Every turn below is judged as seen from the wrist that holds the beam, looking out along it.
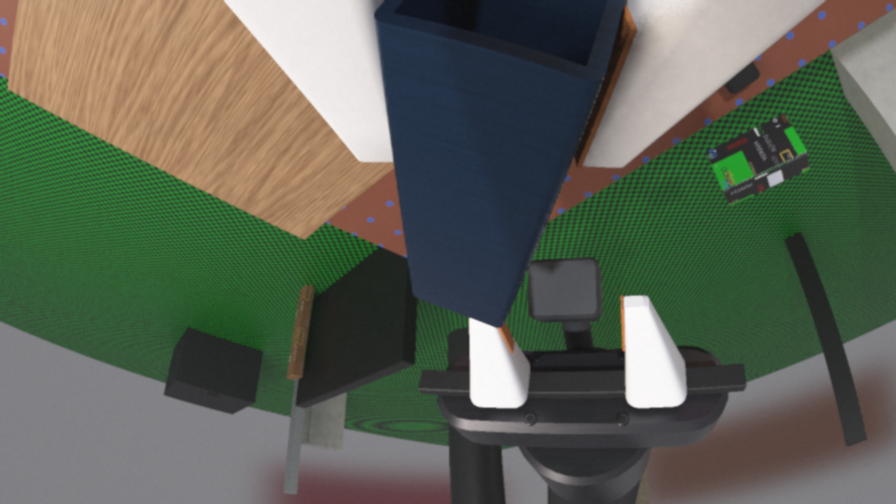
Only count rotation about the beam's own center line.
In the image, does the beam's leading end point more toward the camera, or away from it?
away

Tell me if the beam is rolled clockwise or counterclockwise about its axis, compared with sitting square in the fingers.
clockwise

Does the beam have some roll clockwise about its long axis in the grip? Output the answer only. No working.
yes
